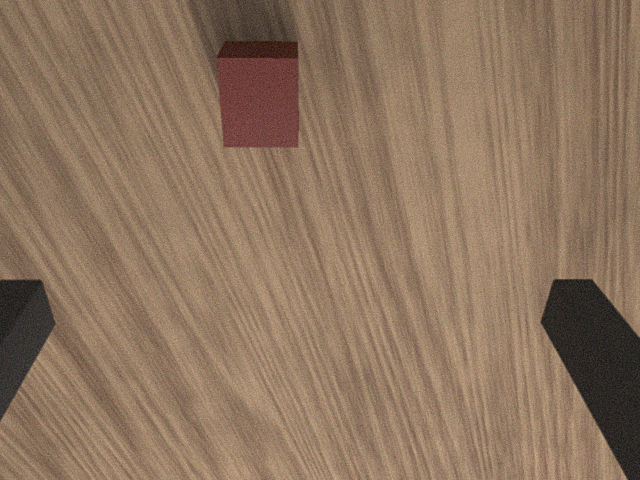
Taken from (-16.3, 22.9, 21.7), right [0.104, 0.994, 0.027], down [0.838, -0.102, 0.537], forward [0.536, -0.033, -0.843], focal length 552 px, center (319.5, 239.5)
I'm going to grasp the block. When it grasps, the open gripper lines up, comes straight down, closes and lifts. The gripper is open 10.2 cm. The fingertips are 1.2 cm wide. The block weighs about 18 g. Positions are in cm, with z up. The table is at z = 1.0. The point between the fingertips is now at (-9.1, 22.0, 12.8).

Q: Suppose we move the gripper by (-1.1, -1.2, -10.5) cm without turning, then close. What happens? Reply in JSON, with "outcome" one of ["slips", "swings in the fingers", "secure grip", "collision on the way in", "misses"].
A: {"outcome": "secure grip"}

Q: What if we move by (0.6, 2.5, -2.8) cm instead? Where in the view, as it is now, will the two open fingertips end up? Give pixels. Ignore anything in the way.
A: (199, 239) and (601, 240)

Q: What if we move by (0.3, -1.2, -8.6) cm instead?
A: (114, 151) and (415, 153)

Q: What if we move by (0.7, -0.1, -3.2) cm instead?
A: (102, 246) and (492, 246)

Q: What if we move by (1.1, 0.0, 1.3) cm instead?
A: (45, 390) and (563, 385)

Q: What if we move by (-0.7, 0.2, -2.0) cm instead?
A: (82, 222) and (528, 223)
